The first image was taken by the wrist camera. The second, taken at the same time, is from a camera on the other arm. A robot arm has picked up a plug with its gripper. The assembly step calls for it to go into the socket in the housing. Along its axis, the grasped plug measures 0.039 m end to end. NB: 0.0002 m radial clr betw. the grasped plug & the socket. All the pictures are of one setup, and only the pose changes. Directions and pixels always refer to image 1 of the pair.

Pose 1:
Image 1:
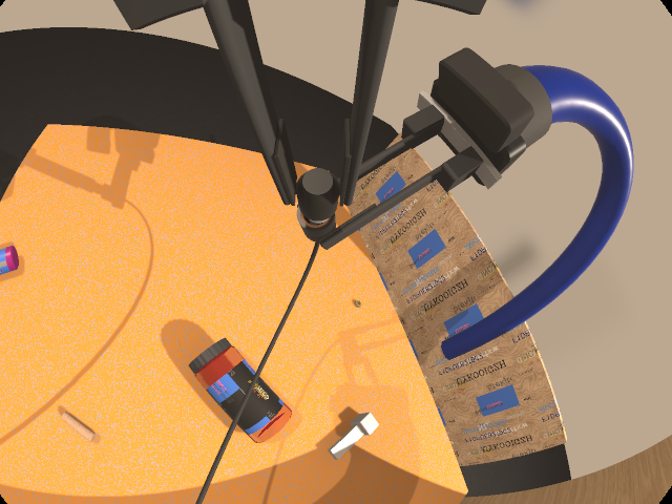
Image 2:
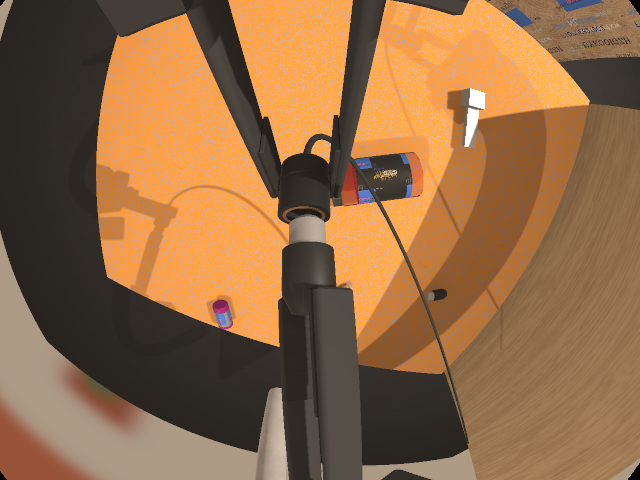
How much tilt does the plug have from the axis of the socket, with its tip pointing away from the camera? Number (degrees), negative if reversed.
1

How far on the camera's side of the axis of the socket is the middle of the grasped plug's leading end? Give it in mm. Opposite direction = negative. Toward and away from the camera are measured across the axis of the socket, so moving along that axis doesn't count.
1.0
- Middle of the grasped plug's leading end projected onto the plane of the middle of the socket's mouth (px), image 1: [318, 213]
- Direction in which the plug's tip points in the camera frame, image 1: [-0.04, 0.21, 0.98]

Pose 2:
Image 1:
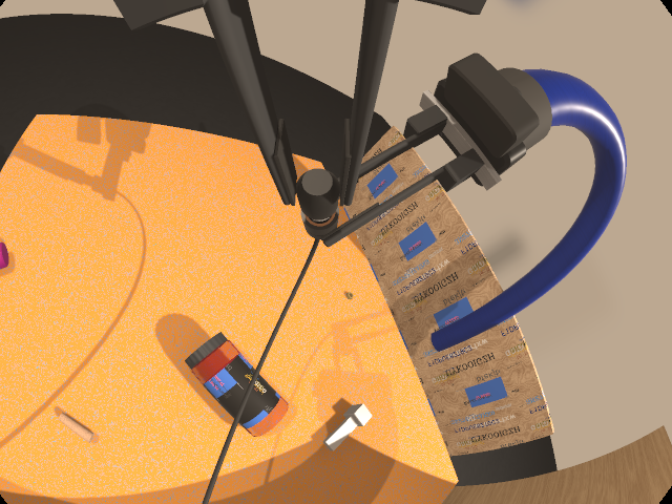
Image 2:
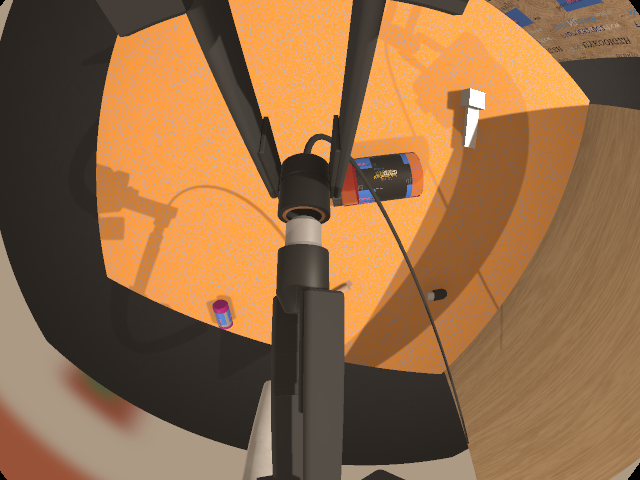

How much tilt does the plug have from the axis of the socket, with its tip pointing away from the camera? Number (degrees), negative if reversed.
0
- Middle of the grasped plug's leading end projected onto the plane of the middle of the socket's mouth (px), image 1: [319, 211]
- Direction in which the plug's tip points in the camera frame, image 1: [-0.02, 0.17, 0.98]

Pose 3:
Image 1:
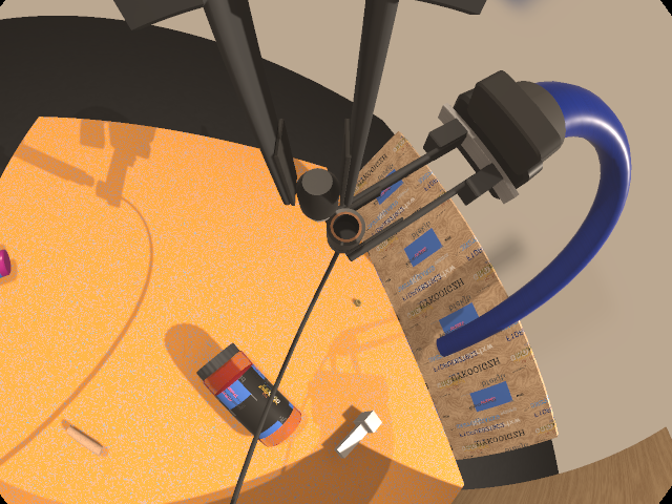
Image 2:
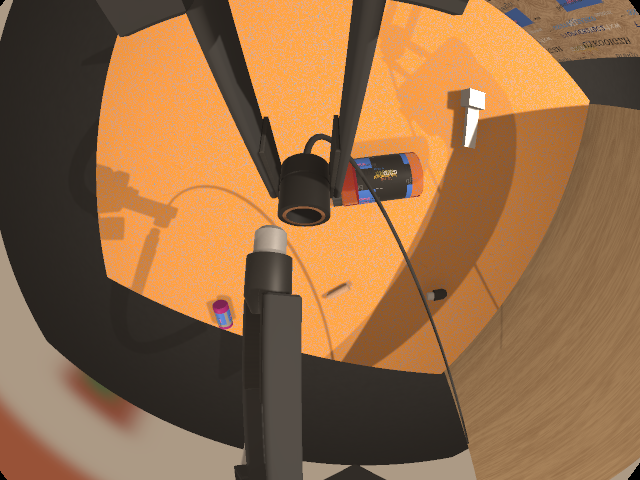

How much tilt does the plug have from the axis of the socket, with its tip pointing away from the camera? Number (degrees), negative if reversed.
0

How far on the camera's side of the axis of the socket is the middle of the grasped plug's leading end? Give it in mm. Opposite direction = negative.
-7.9
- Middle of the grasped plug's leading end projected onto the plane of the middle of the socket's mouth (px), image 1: [319, 212]
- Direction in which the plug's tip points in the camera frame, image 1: [-0.02, 0.19, 0.98]

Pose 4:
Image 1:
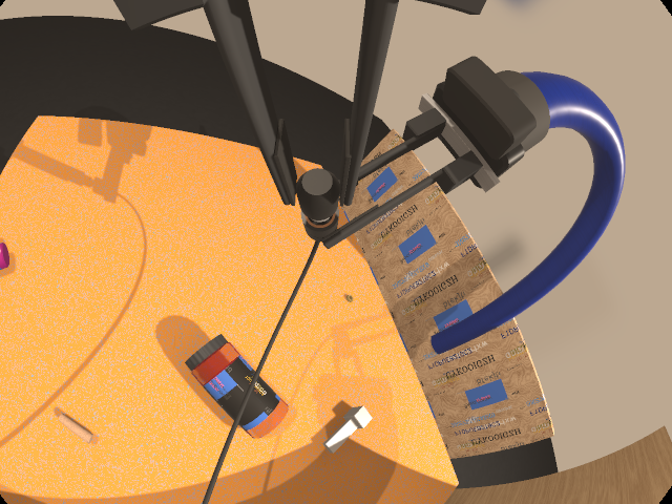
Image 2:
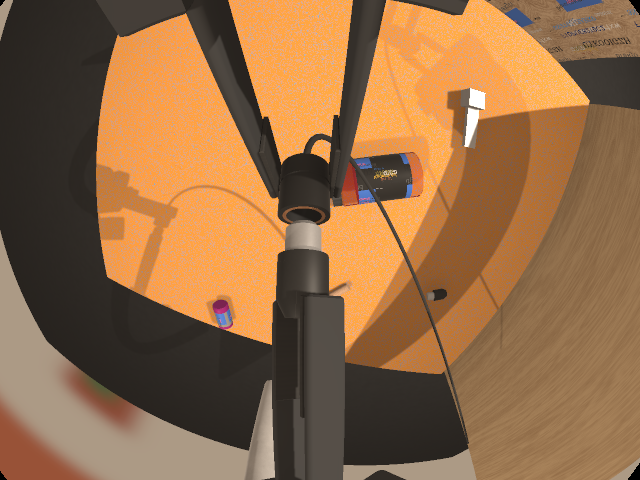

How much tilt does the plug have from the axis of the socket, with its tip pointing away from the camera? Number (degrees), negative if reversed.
0

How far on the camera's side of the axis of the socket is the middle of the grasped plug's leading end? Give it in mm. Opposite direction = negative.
0.0
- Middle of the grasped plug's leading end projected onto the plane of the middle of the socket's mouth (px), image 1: [320, 213]
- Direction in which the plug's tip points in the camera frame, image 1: [-0.02, 0.19, 0.98]
